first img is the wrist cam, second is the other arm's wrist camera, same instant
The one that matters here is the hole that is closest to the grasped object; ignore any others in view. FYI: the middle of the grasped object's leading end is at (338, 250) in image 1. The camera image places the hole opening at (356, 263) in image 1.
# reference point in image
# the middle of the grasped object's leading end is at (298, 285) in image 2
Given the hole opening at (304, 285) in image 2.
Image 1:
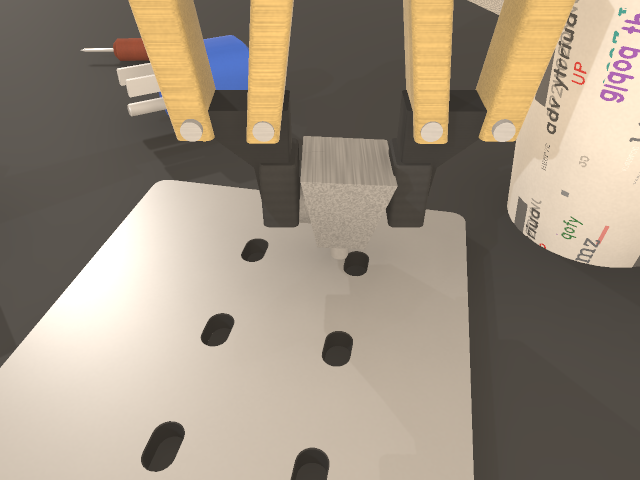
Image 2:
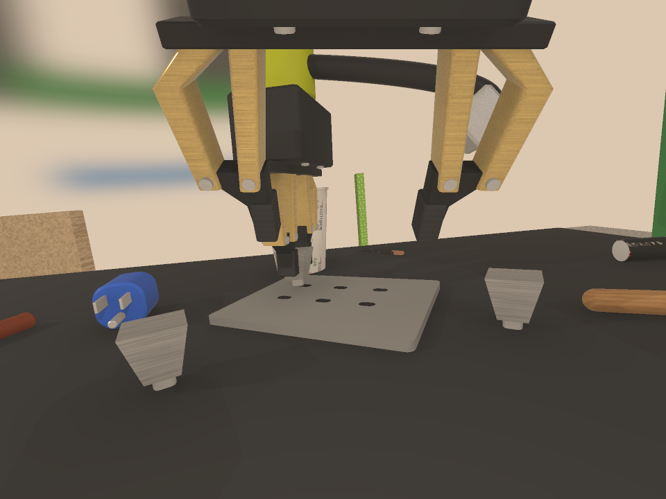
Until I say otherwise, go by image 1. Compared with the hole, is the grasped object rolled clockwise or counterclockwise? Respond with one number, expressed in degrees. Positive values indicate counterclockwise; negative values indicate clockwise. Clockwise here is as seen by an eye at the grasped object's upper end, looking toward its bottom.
11
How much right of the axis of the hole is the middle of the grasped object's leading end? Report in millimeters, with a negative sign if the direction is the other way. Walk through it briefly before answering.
Bottom at (338, 250), hole at (356, 263)
Gap along the axis ≈ 1.6 mm
Pushed straight in, it lands at (338, 254)
Its miss has a component of 18.1 px left
Scale that way ≈ 3.78 px/mm
Offset = 18.1 / 3.78 = 4.8 mm
Answer: -4.8
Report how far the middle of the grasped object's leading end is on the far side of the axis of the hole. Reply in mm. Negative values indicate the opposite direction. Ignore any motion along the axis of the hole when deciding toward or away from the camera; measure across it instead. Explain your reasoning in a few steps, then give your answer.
Image 1: bottom at (338, 250), hole at (356, 263)
Image 2: bottom at (298, 285), hole at (304, 285)
Let g be the gap along the axis, d the offset away from image 1's camera, and s the offset to the right in image 1
s ≈ -4.8 mm
In image 1 it looks 3.2 mm out along the axis: 0.76 g + 0.65 d + 0.01 s = 3.2
In image 2 it looks -4.9 mm across the axis (right is positive): -0.91 d + 0.42 s = -4.9
Solving: g = 1.6 mm, d = 3.2 mm
Answer: 3.2
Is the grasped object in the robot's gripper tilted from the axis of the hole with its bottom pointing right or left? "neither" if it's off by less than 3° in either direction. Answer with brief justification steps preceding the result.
Bottom at (338, 250)
20 mm back along its center line: (344, 184)
If it were straight, that would be at (341, 185)
The difference has a component of 3.3 px right
At about 4.12 px/mm, that's 3.3 / 4.12 = 0.8 mm
Its upper end leans asin(0.8 / 20) = 2° that way, so its bottom points left
Answer: neither
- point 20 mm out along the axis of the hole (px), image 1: (360, 199)
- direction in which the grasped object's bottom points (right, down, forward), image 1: [-0.05, 0.81, 0.59]
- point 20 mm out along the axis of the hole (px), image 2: (302, 259)
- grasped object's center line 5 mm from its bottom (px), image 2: (297, 278)
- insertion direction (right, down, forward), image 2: [0.08, 0.98, 0.17]
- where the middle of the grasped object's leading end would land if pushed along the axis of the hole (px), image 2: (298, 287)
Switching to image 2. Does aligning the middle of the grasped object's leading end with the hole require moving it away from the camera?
yes
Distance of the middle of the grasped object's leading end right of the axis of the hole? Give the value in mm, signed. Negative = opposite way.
-4.9
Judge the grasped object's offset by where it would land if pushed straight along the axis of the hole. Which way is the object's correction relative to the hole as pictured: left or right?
Right
